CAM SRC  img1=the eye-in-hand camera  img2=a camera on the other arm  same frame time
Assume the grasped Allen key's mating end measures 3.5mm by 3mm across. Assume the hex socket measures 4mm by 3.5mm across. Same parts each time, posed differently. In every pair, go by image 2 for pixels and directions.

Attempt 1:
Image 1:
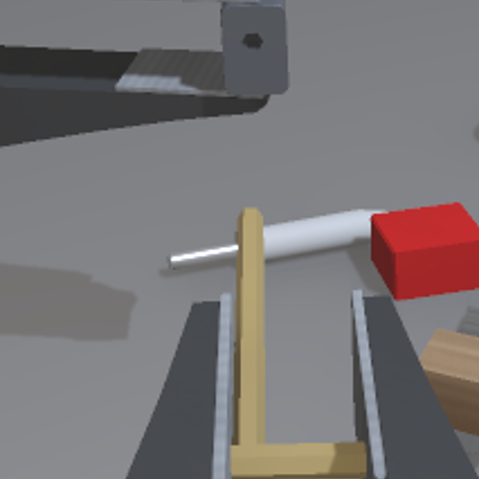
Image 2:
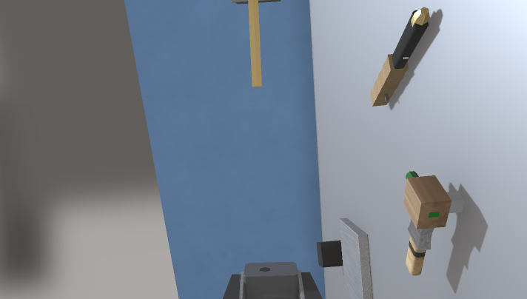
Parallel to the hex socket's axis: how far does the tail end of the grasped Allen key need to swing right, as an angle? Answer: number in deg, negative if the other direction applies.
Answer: 0.2

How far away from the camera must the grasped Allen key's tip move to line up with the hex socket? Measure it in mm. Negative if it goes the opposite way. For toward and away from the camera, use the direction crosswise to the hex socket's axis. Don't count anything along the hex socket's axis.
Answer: 0.0

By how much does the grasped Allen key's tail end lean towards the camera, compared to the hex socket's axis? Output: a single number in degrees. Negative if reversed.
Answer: -0.1
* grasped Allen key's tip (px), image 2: (257, 86)
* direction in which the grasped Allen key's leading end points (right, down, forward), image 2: [0.05, 0.98, 0.17]

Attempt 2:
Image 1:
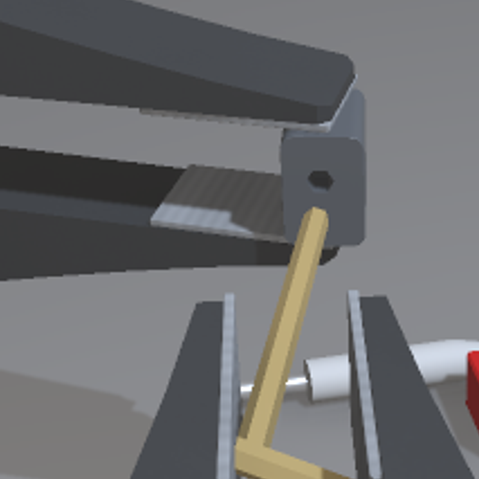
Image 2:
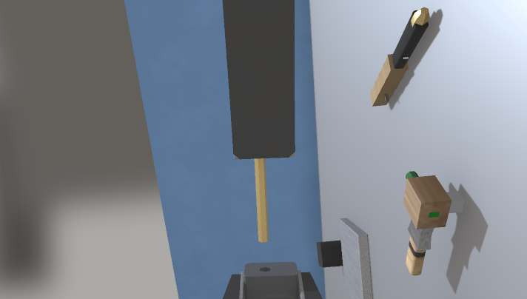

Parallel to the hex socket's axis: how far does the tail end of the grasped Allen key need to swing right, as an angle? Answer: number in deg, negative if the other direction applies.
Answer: 0.2

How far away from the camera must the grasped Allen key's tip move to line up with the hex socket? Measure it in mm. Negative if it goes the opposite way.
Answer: 0.0

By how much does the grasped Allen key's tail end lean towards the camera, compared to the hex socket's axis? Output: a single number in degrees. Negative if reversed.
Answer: 5.6

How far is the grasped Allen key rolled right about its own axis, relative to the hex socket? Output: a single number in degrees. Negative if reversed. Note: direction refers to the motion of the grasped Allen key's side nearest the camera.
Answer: -18.0
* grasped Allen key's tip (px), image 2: (263, 241)
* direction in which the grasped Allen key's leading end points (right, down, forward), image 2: [0.05, 0.96, 0.26]
